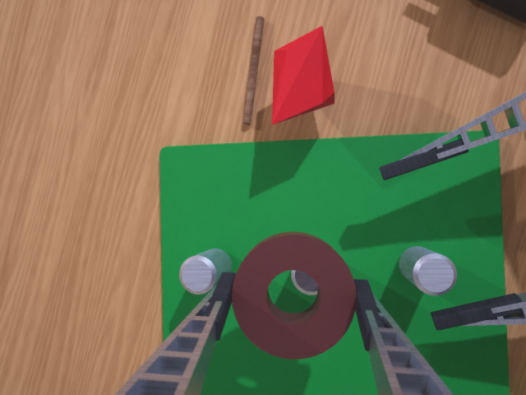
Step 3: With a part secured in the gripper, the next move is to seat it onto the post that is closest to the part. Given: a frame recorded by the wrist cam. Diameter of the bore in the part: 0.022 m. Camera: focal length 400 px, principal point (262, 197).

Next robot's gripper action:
Tilt the part's back end 5° to the left, pivoting on its leading end. Move the part 0.77 cm to the right and 0.32 cm toward the top of the picture. Then push it straight on.
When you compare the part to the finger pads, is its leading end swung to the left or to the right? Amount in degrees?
left, 2°
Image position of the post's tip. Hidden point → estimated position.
(311, 275)
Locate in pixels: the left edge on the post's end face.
(295, 275)
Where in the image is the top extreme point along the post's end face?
(311, 259)
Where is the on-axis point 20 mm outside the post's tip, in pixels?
(309, 283)
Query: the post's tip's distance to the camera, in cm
19.8 cm
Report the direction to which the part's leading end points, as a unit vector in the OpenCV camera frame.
[0.05, 0.00, 1.00]
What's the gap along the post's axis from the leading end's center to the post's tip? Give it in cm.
Can't tell exactly from nearly end-on: roughly 1.30 to 3.40 cm. A look from the side would settle it.
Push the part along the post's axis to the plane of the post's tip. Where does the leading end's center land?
(295, 281)
